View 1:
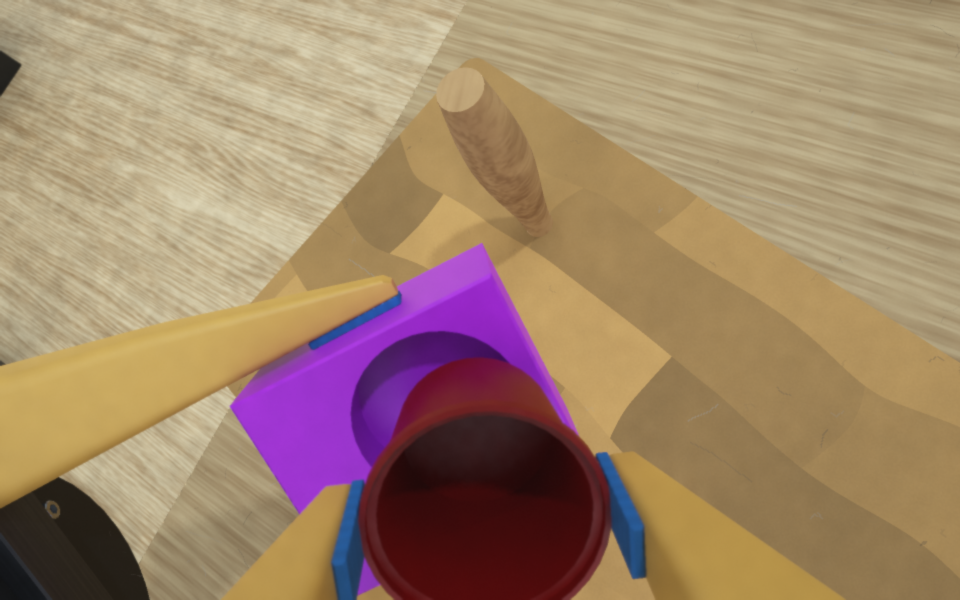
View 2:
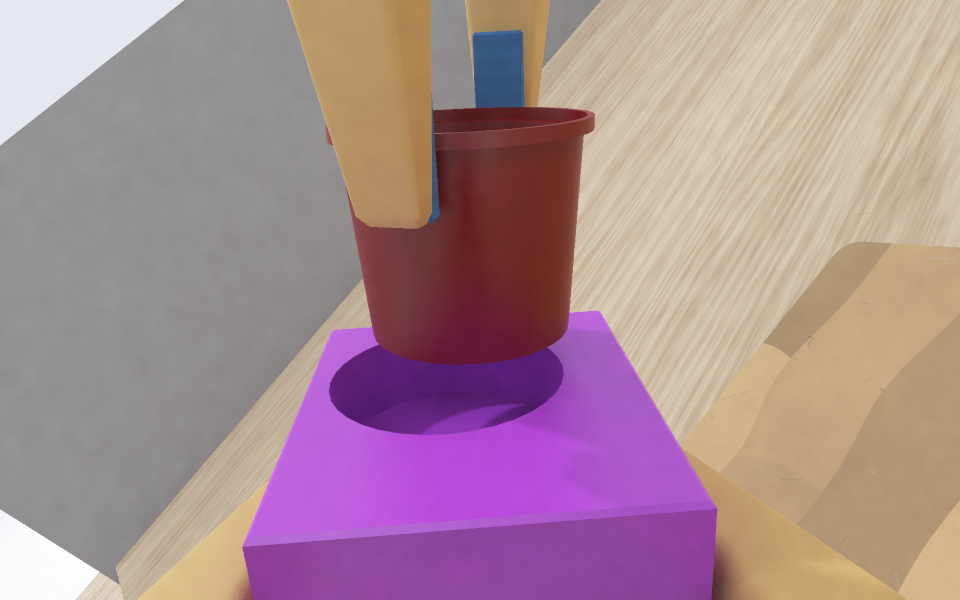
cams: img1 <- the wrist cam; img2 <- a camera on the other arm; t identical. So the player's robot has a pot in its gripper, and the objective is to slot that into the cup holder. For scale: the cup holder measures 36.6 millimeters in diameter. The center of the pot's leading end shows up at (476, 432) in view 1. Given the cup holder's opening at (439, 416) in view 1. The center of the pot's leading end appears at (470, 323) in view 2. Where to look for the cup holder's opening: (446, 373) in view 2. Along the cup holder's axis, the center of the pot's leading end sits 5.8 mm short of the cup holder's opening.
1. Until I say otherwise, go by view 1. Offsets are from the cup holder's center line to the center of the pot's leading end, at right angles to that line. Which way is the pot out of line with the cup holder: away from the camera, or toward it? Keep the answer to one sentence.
It is out of line away from the camera.
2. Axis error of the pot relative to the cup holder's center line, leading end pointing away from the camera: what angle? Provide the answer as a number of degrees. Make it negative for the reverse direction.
-1
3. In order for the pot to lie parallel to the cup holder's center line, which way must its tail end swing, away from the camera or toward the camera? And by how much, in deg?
Toward, 1 degree
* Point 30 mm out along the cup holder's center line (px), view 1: (437, 488)
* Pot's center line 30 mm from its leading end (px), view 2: (461, 135)
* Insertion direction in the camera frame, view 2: [0.06, 0.94, 0.34]
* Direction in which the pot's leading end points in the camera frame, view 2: [0.04, 0.94, 0.34]
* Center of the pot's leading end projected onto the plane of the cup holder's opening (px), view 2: (473, 355)
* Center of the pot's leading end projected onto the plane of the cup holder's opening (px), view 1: (475, 420)
